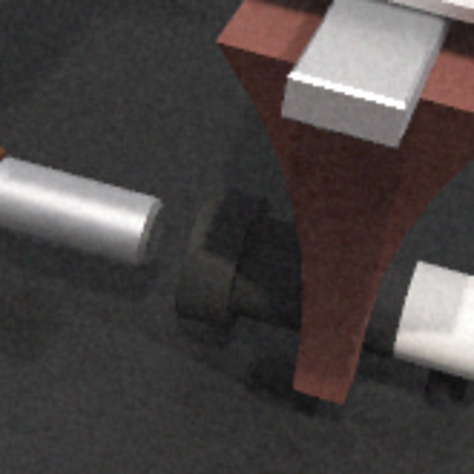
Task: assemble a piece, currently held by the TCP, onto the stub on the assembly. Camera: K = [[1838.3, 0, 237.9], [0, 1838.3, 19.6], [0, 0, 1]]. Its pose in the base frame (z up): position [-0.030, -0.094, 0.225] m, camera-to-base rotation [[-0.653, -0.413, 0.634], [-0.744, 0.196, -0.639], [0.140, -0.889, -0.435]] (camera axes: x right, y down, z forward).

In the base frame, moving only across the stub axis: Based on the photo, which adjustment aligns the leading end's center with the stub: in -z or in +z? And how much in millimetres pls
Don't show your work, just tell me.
0 mm

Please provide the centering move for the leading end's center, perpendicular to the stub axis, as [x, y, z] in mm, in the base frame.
[-0.1, 0.2, 0.4]

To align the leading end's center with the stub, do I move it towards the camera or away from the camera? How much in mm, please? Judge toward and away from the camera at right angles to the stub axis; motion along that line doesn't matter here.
Hard to tell from this view: probably between 7 mm towards and 3 mm away. A closer look or another angle would help.

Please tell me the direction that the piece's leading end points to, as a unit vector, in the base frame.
[0.84, 0.54, 0.00]

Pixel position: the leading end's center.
(197, 249)

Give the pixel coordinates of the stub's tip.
(154, 236)

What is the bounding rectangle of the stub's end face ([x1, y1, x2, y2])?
[144, 206, 165, 265]

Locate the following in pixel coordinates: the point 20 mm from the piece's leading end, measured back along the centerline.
(320, 284)

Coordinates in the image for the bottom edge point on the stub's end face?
(146, 266)

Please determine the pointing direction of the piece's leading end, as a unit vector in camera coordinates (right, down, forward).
[-0.95, -0.25, 0.19]

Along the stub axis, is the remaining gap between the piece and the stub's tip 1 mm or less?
No

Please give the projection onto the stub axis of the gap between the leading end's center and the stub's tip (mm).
7

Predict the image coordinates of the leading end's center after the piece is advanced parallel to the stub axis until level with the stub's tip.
(155, 237)

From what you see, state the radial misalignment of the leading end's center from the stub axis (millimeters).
0
